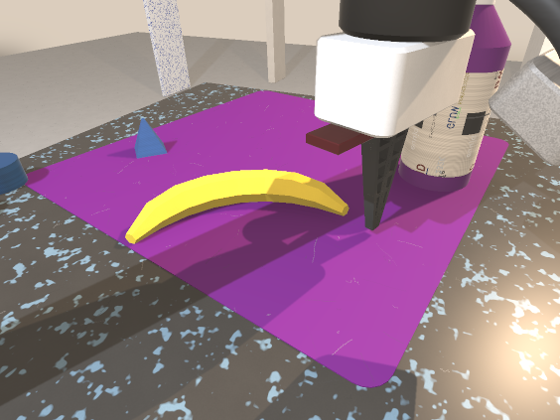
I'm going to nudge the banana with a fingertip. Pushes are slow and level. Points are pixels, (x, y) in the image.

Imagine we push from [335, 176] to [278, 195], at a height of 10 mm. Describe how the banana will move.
It slides, and turns clockwise by about 15° (seen from above).
